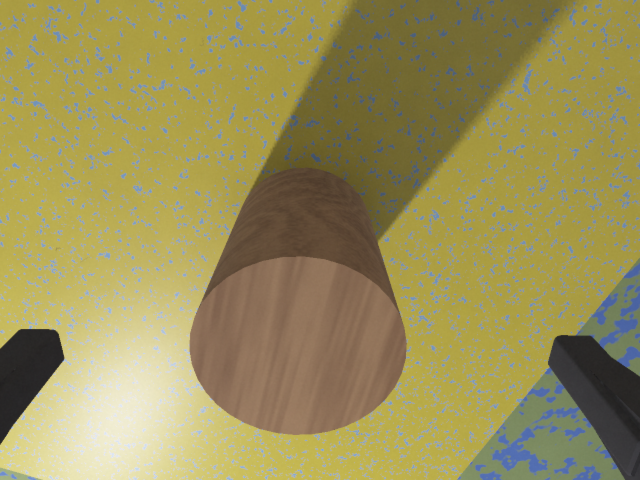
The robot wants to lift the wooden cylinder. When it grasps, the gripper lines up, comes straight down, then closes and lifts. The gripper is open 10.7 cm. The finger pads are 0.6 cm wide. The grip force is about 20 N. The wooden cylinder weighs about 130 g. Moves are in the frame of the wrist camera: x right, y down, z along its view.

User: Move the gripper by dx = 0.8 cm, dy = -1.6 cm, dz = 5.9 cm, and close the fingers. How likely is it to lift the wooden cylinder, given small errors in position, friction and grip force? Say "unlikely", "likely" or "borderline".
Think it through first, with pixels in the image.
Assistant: Open fingertips: (180, 258) and (487, 263)
Their height above the table: 3.7 cm
Way in: clear.
The fingers overlap it by 4.5 cm from their tips.
Width at the pads: 5.6 cm
Once gripped, the pads press on it about 5° from head-on.
Weight: about 130 g
Center of mass: (302, 279), 0.5 cm horizontally from the middle of where it's gripped
The pads can hold that.
Answer: likely

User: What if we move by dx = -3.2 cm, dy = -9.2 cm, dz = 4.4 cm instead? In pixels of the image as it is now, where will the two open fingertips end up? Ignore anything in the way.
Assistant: (39, 19) and (381, 27)

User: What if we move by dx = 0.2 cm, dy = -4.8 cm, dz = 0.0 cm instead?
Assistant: (70, 123) and (557, 133)
